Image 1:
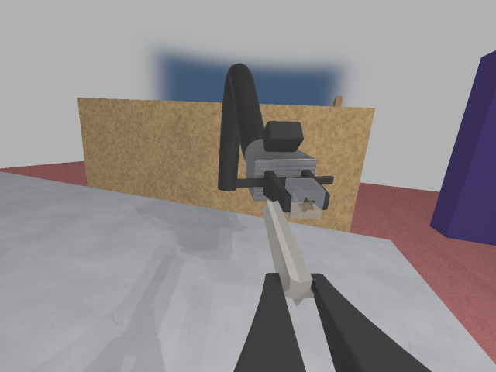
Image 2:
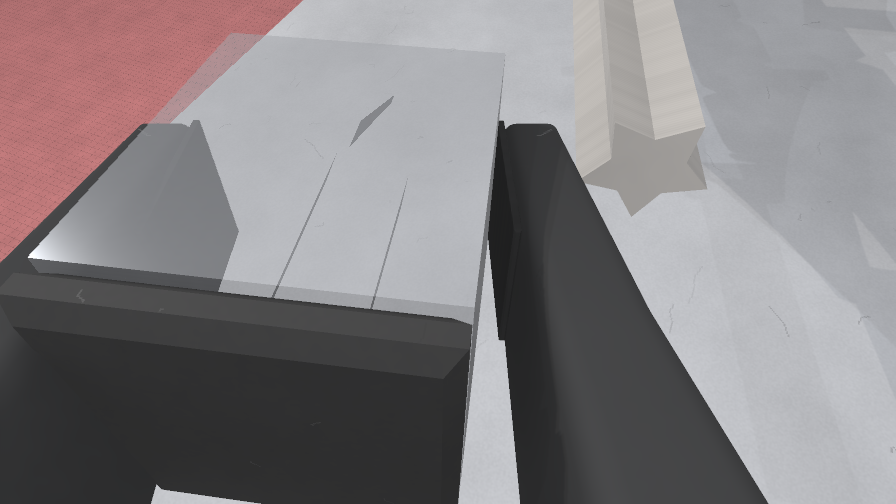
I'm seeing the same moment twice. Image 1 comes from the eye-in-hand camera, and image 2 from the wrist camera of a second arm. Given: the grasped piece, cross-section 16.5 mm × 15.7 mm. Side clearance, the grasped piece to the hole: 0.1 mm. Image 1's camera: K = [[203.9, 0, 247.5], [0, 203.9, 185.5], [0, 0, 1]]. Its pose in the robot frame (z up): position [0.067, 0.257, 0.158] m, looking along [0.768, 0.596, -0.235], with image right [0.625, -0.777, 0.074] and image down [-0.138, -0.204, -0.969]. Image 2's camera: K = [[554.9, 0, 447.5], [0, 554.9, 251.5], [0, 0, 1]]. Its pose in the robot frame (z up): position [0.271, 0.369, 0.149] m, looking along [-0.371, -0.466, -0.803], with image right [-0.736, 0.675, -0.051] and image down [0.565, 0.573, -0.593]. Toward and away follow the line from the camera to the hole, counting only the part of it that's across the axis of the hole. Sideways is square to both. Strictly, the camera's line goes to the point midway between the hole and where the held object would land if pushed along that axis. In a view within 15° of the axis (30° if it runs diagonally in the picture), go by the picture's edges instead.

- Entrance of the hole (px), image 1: (307,205)
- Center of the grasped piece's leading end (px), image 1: (271,207)
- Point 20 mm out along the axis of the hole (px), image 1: (314,216)
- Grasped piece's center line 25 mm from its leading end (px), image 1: (275,219)
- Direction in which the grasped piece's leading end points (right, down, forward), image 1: [-0.02, -0.29, 0.96]
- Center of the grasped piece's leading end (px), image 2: (645,169)
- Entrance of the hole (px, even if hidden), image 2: (376,154)
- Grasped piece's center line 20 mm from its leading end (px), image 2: (633,78)
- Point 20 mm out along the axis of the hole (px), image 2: (405,75)
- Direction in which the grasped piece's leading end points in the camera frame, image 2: [-0.13, 0.77, -0.63]
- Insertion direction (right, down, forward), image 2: [-0.13, 0.71, -0.69]
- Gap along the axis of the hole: 3.2 mm
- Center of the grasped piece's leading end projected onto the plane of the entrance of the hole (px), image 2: (649,186)
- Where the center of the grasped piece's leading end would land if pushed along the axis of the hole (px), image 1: (270,205)

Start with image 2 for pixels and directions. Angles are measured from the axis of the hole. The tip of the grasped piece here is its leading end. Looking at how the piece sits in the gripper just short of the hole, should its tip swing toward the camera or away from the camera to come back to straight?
Its tip should swing 4.9° toward the camera.

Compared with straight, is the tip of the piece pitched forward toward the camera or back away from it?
The tip is pitched back away from the camera.

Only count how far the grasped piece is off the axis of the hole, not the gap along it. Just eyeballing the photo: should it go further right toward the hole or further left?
It should go further left.

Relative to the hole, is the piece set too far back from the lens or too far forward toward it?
Too far back from the lens, 2.1 mm.

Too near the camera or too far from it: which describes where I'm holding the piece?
Too far from it.

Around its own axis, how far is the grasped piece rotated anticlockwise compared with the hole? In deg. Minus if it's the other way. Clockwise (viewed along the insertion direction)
15.3

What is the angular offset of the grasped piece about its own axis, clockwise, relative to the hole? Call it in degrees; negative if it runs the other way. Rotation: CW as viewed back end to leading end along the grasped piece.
-15.3

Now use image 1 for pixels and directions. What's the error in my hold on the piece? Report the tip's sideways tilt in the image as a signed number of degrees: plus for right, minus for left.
-2.1°

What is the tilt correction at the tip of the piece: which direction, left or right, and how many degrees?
Right, 2.1°
